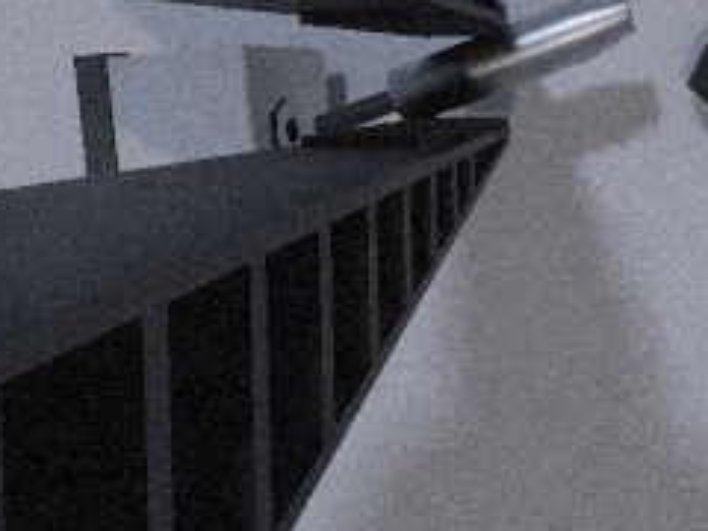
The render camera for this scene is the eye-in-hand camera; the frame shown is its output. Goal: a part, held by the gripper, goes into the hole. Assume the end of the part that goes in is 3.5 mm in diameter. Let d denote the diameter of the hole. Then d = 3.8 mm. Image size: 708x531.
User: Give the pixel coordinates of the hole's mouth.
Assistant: (292, 130)
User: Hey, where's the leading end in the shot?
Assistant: (318, 128)
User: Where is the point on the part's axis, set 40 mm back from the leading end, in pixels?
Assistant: (566, 35)
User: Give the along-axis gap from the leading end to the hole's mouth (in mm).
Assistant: 2.7 mm
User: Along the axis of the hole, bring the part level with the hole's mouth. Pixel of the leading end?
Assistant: (301, 129)
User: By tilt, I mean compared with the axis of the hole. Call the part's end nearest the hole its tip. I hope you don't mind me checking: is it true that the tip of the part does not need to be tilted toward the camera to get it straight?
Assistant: No
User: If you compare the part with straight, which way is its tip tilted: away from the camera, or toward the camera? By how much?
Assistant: Away from the camera, 3 degrees
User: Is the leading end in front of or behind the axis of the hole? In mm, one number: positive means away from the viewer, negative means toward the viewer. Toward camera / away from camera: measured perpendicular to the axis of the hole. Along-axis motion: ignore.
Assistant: 3.0
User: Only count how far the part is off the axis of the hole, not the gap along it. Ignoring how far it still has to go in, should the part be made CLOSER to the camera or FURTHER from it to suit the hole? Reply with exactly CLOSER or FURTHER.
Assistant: CLOSER
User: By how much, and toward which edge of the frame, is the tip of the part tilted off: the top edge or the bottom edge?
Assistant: 14° toward the bottom edge
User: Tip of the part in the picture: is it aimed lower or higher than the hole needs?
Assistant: lower
